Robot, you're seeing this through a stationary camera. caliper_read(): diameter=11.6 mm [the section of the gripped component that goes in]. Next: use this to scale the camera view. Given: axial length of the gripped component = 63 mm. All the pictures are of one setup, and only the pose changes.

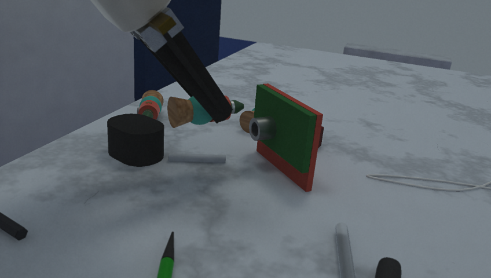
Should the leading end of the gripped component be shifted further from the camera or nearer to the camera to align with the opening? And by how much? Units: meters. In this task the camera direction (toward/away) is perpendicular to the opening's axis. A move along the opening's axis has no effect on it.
further, 0.0056 m

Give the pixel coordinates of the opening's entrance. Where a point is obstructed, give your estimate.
[254, 129]

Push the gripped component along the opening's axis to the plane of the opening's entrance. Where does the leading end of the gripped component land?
[254, 105]

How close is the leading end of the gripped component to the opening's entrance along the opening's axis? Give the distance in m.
0.0119 m

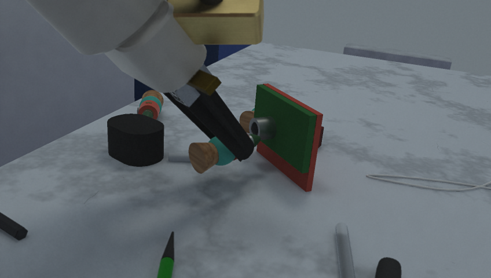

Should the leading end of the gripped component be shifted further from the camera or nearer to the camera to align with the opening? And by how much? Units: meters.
further, 0.0103 m

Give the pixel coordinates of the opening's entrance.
[254, 129]

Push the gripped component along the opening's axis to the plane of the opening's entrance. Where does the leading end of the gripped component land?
[261, 138]

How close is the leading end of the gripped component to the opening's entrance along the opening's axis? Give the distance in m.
0.0019 m

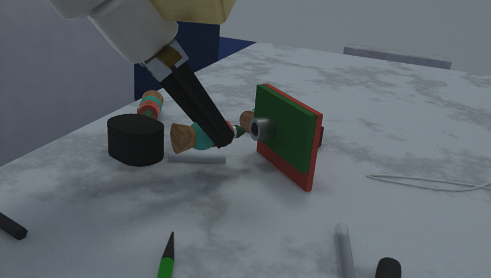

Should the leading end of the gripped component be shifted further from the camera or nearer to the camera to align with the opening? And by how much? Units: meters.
0.0000 m

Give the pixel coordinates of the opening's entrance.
[254, 129]

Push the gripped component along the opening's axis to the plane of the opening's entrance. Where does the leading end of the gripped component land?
[254, 129]

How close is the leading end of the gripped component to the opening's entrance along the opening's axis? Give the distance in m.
0.0102 m

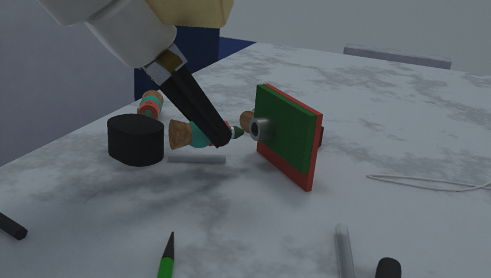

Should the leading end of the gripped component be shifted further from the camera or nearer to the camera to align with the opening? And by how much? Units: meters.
nearer, 0.0017 m

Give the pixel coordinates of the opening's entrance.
[254, 129]

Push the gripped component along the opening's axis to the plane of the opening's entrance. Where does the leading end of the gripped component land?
[253, 130]

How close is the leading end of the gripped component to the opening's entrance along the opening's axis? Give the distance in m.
0.0108 m

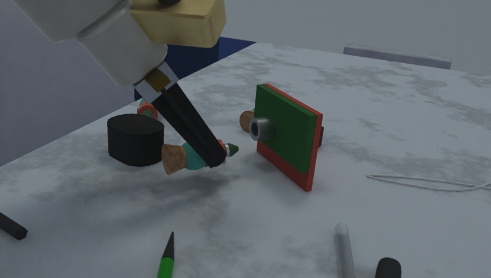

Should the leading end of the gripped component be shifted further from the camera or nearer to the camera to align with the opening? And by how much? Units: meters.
further, 0.0036 m

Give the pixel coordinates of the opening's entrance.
[254, 129]

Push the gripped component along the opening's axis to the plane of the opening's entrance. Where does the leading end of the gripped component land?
[258, 145]

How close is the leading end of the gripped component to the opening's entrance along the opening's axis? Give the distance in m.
0.0206 m
